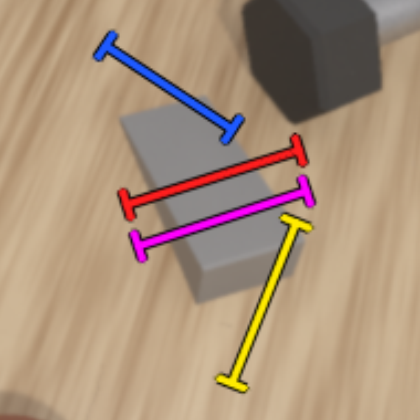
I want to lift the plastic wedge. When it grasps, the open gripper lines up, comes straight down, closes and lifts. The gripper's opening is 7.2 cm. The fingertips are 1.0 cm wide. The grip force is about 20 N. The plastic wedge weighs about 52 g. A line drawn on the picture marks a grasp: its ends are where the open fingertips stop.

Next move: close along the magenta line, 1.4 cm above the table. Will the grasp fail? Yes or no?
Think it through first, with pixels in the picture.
Open fingertips: (138, 246) and (306, 191)
Way in: clear.
The fingers overlap it by 0.9 cm from their tips.
Width at the pads: 4.0 cm
Once gripped, the pads press on it head-on.
Weight: about 52 g
Center of mass: (214, 206), 0.9 cm horizontally from the middle of where it's gripped
The pads can hold that.
Answer: No
